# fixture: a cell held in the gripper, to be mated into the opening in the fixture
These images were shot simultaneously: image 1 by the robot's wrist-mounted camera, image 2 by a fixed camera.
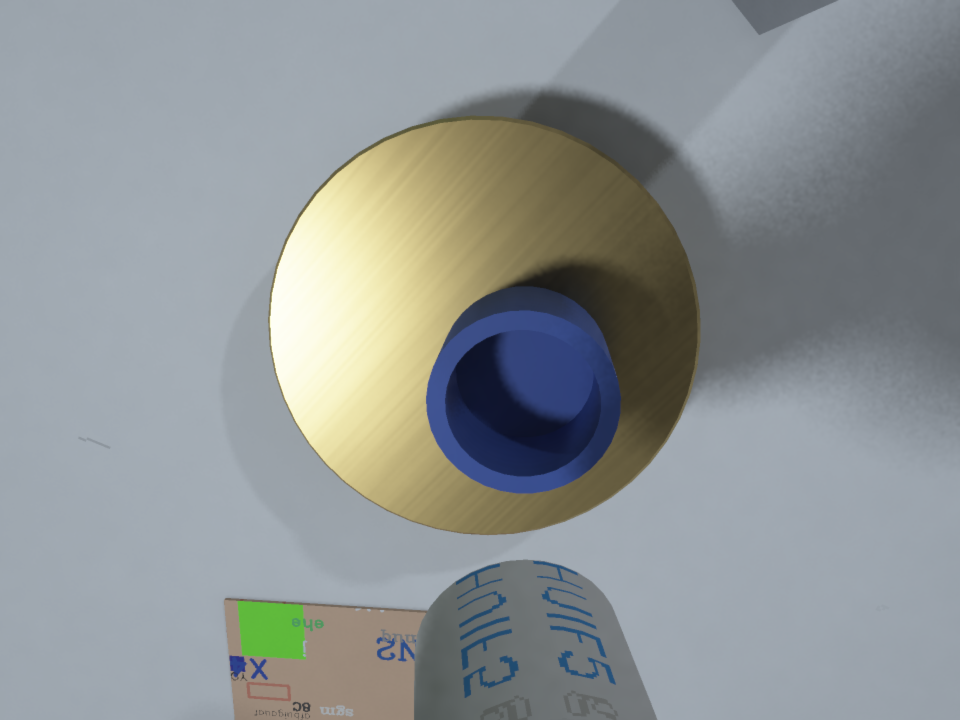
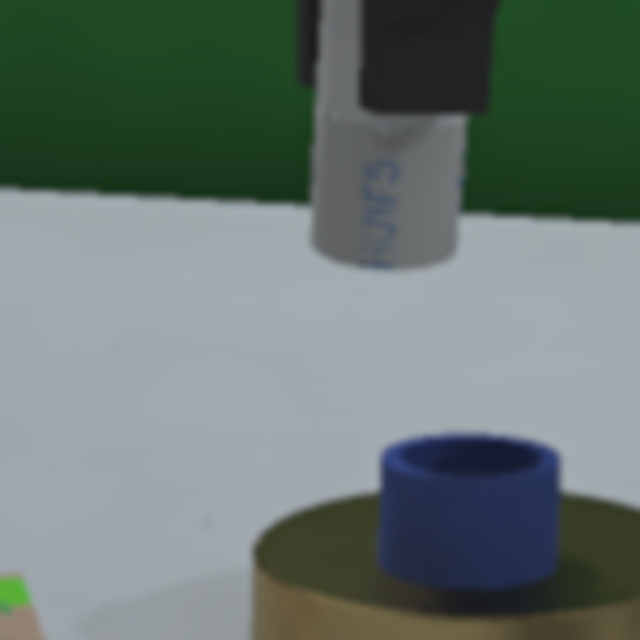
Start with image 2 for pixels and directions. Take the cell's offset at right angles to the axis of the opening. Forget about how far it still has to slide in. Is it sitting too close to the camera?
Yes
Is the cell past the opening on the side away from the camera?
No
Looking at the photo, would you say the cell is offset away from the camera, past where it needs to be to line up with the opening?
No
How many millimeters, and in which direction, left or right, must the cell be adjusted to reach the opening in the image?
17.0 mm, right
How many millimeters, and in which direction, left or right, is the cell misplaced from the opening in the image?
17.0 mm, left
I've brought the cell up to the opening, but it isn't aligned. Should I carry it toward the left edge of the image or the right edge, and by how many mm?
The right edge, 17.0 mm
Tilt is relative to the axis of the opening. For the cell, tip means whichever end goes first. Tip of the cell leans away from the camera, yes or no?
Yes
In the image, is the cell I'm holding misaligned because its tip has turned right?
No
